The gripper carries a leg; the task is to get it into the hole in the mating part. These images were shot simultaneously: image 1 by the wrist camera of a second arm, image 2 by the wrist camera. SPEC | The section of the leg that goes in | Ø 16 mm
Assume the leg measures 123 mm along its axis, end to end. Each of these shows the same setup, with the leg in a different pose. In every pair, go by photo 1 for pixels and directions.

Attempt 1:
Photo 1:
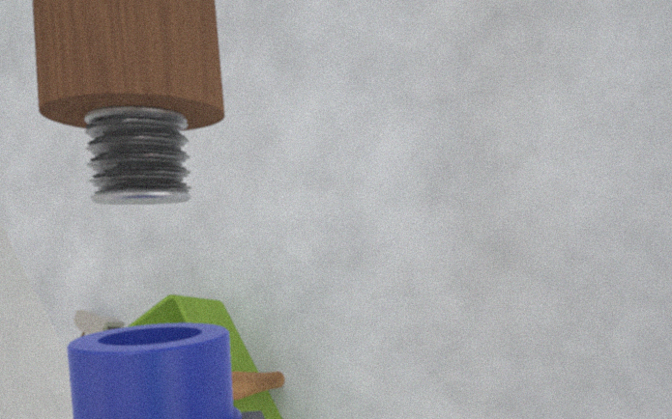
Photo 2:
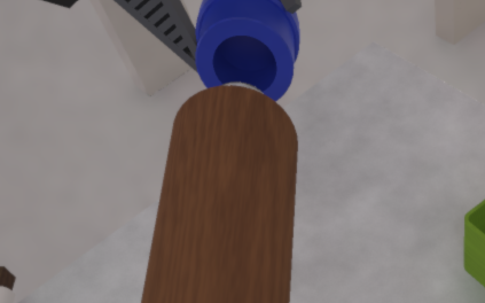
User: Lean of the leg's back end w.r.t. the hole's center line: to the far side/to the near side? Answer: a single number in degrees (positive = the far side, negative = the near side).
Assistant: 0
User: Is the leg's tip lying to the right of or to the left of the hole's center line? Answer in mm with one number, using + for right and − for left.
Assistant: 0.2
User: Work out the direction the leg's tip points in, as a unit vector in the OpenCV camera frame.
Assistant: [0.04, 0.99, 0.10]

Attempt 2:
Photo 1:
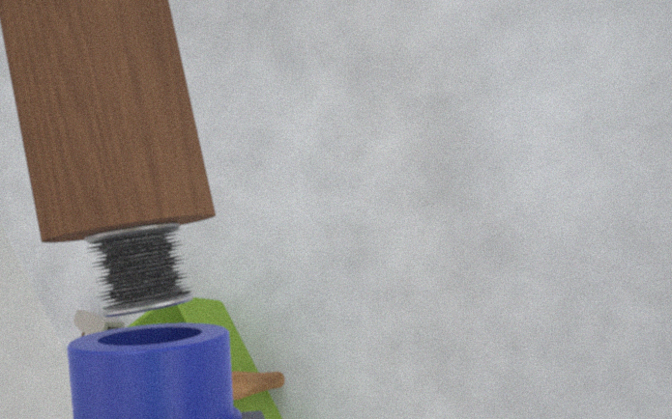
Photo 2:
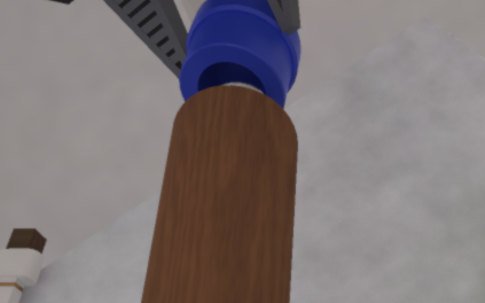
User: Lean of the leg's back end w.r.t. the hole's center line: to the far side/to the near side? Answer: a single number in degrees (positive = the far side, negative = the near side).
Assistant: 2
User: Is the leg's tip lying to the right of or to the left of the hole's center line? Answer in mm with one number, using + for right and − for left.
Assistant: 0.0
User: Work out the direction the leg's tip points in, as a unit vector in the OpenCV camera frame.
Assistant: [0.17, 0.98, 0.10]

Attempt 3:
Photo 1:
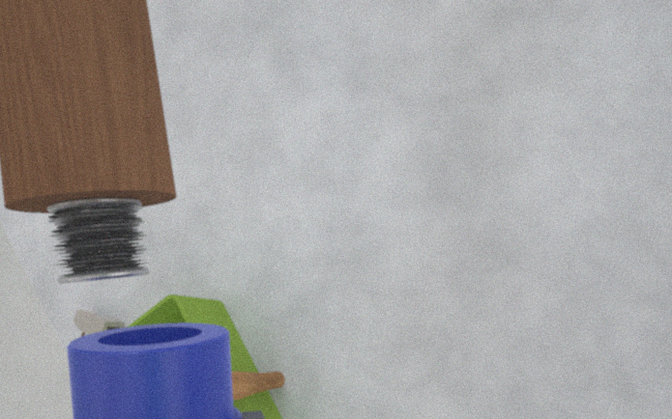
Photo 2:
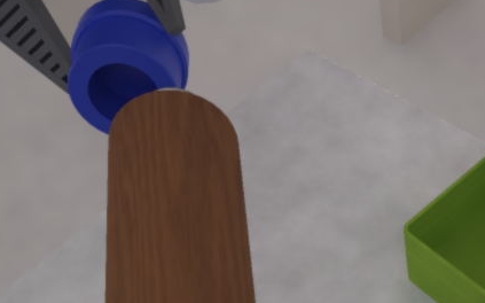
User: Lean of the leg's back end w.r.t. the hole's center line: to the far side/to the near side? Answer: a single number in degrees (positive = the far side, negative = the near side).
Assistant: 3
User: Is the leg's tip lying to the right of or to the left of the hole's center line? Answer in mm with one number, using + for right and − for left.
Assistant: -6.7
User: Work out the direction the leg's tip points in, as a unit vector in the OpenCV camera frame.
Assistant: [0.11, 0.99, 0.06]
